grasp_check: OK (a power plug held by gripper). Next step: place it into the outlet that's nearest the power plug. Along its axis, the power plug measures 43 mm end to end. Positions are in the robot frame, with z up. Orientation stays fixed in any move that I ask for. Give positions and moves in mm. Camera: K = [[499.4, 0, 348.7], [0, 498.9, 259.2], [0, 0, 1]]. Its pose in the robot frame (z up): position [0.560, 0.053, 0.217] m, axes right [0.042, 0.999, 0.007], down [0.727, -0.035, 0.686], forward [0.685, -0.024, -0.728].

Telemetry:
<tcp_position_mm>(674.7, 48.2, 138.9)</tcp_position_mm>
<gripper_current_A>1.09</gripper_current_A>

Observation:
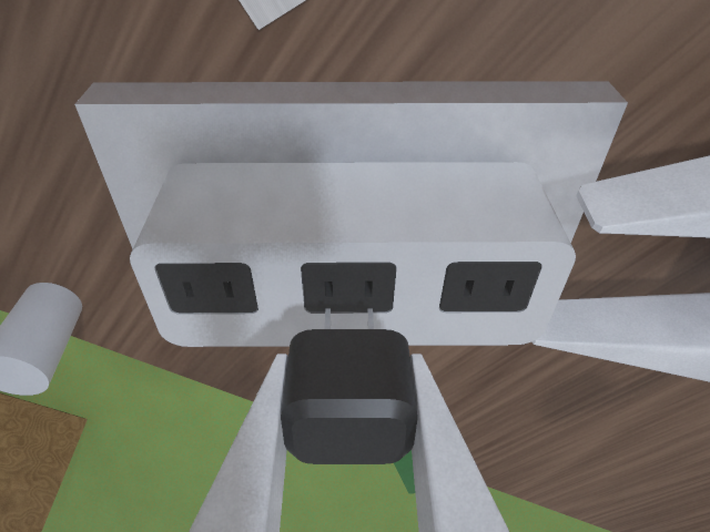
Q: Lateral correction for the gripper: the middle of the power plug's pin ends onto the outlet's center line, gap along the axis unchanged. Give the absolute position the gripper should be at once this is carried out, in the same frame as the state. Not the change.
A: (674.4, 48.1, 138.9)
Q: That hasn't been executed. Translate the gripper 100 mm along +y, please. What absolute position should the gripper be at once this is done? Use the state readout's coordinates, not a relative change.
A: (674.7, 148.2, 138.9)
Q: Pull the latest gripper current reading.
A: 1.09 A
